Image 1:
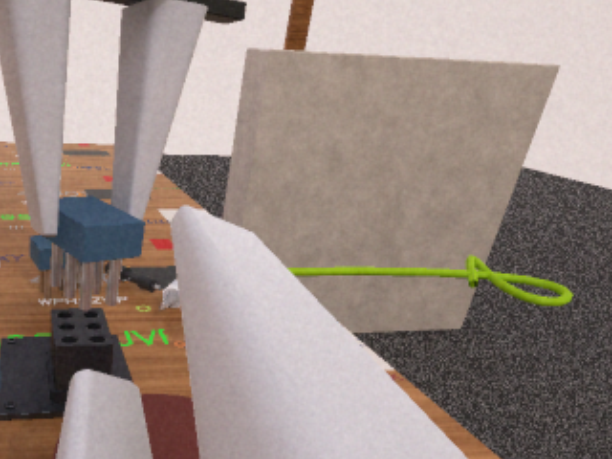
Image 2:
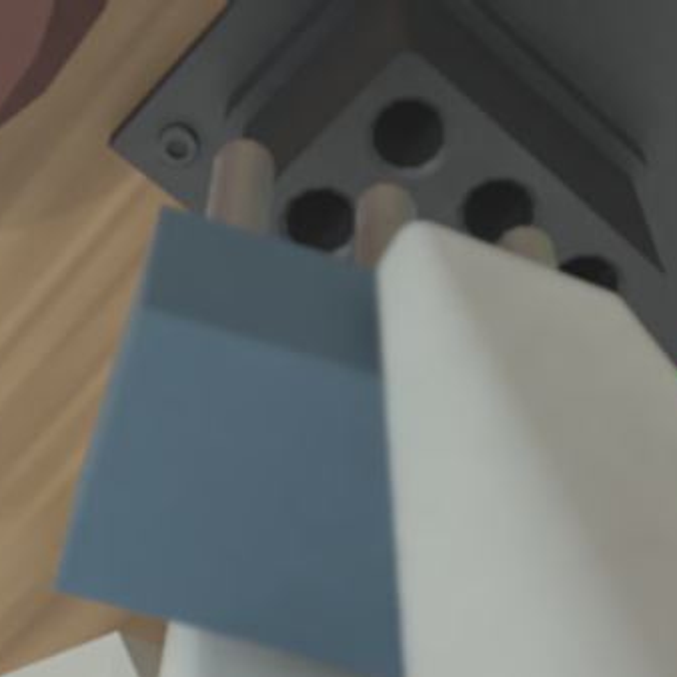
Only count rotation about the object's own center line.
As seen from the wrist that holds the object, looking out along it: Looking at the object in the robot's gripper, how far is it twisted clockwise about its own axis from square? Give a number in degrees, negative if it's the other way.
-8.6
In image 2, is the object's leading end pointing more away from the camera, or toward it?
away
